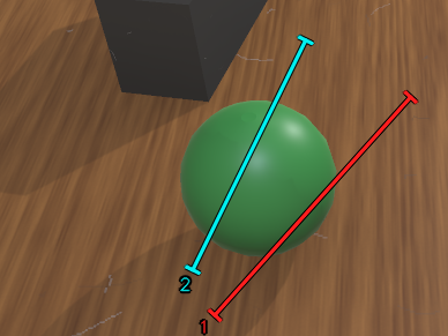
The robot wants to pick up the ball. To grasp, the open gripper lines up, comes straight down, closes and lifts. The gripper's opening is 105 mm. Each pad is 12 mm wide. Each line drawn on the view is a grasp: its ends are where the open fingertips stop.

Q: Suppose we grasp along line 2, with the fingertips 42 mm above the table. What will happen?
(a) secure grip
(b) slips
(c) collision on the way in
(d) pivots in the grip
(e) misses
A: b
